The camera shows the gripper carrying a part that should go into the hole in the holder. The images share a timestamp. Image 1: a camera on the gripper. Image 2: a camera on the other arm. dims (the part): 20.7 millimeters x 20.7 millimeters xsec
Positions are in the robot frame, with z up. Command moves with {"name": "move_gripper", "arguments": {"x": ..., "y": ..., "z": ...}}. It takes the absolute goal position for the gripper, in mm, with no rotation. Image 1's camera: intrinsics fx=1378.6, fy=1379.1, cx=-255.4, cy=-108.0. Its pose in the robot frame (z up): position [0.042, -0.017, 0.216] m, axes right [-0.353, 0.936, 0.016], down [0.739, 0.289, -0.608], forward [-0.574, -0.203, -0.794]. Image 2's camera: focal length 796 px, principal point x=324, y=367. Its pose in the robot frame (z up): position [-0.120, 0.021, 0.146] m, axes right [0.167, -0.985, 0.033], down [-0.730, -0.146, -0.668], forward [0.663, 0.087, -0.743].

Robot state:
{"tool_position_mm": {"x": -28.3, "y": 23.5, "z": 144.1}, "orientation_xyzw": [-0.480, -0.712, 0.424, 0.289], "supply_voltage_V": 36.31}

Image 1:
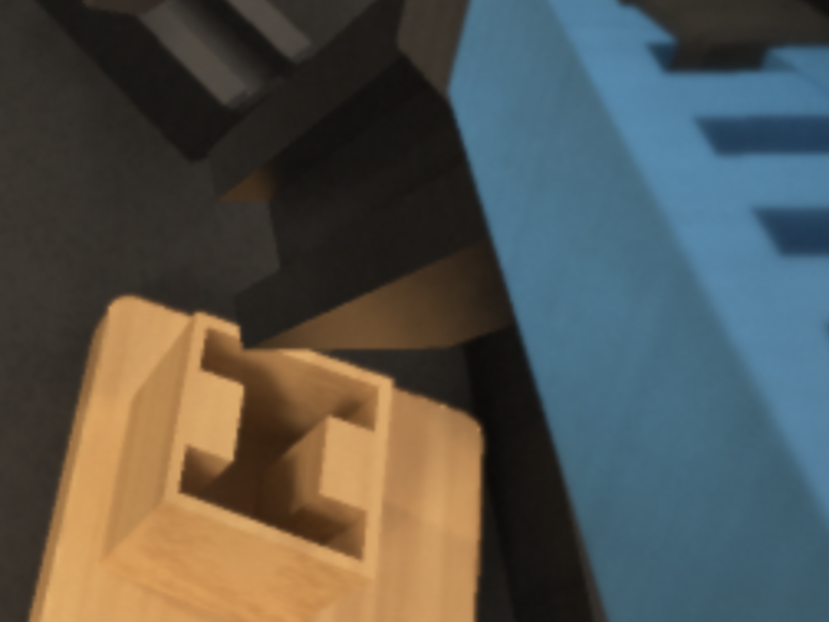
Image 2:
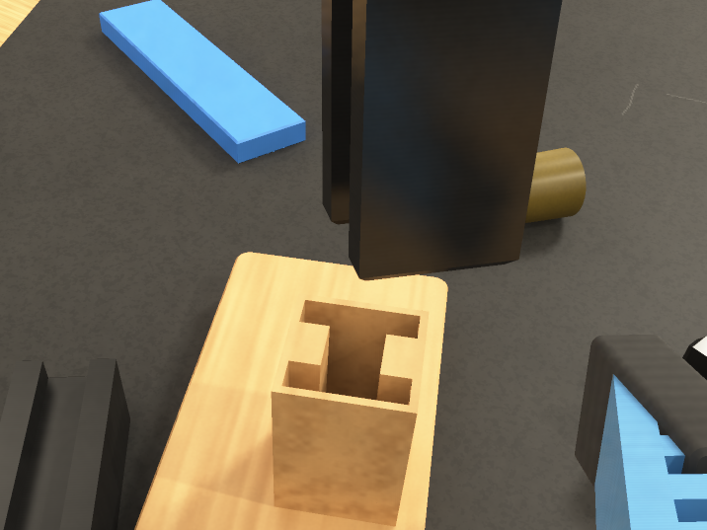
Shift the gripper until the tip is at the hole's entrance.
{"name": "move_gripper", "arguments": {"x": -20.2, "y": 30.9, "z": 112.2}}
